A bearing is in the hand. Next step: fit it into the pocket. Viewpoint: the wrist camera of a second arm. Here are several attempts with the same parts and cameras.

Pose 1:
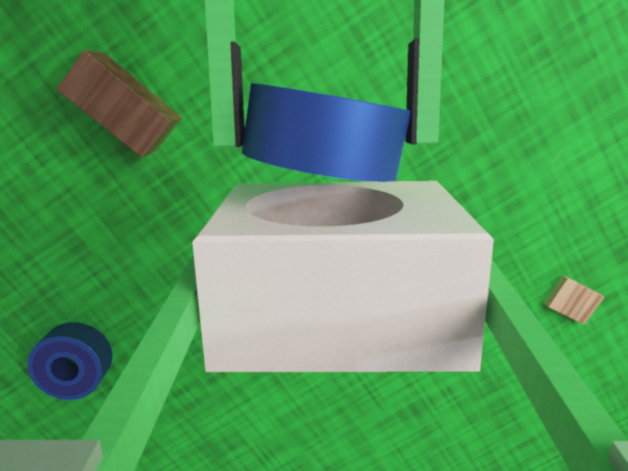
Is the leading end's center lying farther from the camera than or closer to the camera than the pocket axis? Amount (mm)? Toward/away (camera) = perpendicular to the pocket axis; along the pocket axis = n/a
farther, 1.9 mm
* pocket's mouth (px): (324, 202)
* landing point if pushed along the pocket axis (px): (319, 201)
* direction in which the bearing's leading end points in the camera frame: [-0.17, 0.95, 0.25]

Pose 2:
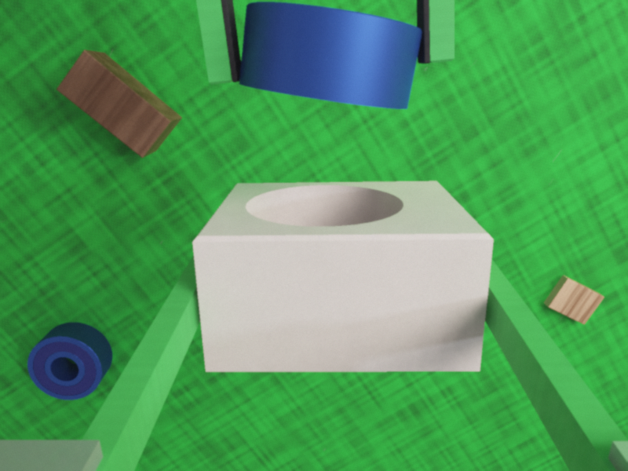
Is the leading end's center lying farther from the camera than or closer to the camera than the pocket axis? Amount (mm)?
closer, 2.8 mm
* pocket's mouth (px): (324, 202)
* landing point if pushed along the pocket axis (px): (324, 205)
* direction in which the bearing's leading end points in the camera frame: [-0.14, 0.94, 0.31]

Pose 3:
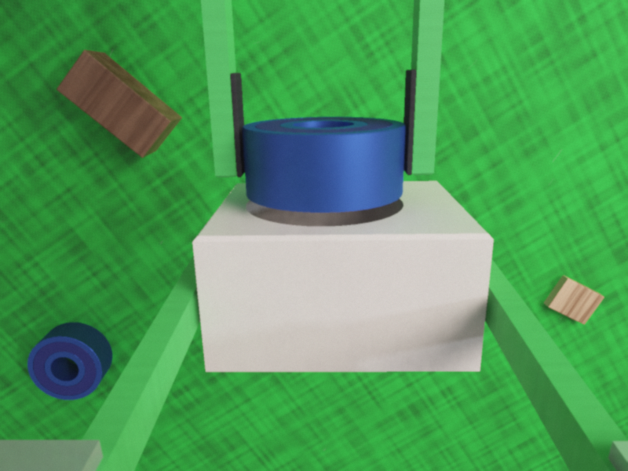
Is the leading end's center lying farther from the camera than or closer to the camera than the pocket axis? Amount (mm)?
0.0 mm
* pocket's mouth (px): (324, 202)
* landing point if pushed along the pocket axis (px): (324, 202)
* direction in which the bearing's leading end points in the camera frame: [0.02, 0.95, 0.32]

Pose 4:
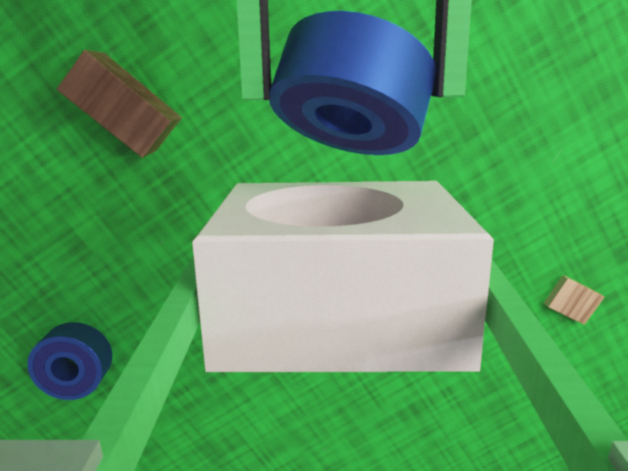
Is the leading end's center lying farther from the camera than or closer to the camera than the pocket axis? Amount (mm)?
farther, 5.7 mm
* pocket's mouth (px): (324, 202)
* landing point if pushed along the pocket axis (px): (343, 197)
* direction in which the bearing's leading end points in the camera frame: [-0.27, 0.94, -0.20]

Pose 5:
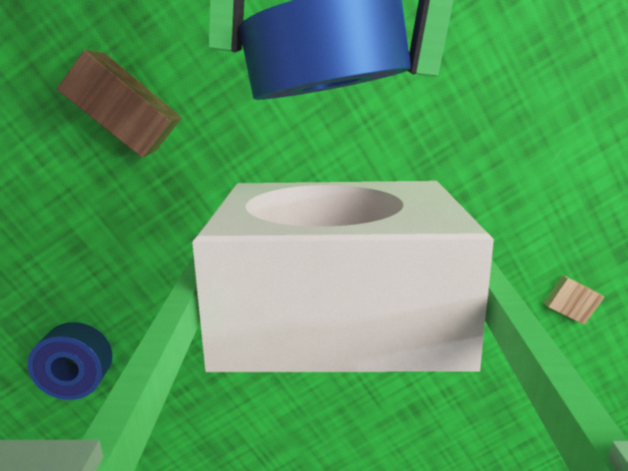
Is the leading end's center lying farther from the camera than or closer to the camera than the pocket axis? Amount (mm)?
farther, 6.6 mm
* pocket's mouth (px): (324, 202)
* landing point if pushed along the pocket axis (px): (331, 197)
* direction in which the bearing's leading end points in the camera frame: [0.18, 0.96, 0.22]
